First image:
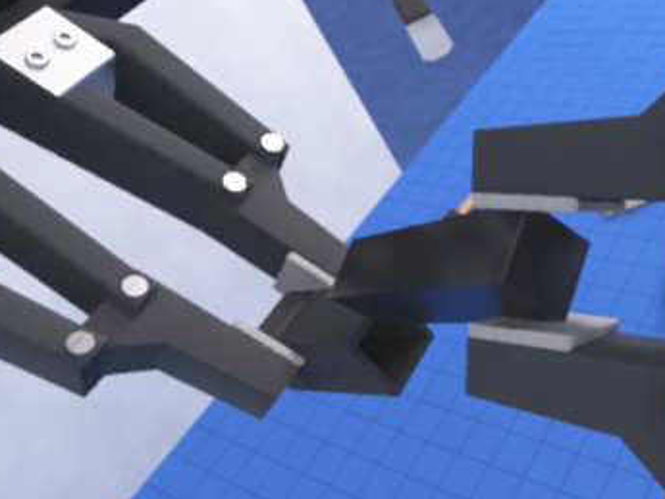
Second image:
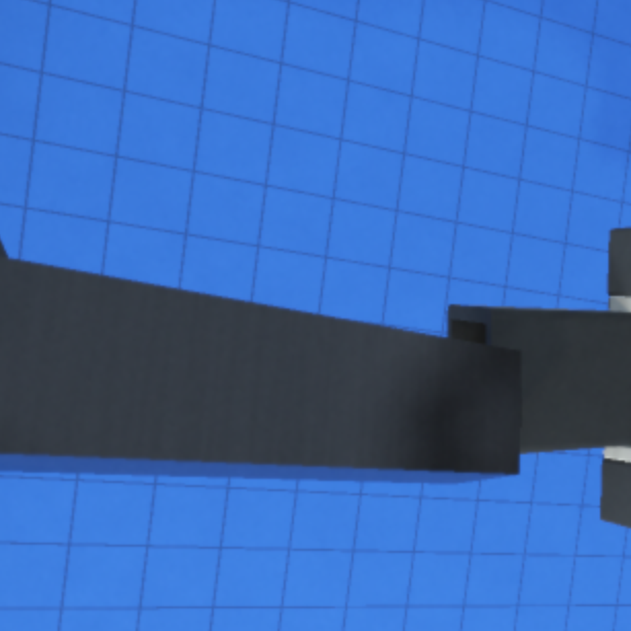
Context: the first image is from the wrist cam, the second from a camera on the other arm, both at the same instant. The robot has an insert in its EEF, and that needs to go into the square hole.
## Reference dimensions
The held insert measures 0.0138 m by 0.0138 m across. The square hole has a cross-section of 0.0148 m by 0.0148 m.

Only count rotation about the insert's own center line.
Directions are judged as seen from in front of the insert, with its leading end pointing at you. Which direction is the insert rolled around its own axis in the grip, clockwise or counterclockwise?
Counterclockwise
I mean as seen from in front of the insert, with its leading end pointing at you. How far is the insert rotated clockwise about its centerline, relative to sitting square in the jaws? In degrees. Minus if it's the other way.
-28
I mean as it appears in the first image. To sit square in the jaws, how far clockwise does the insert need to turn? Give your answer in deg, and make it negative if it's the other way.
-28
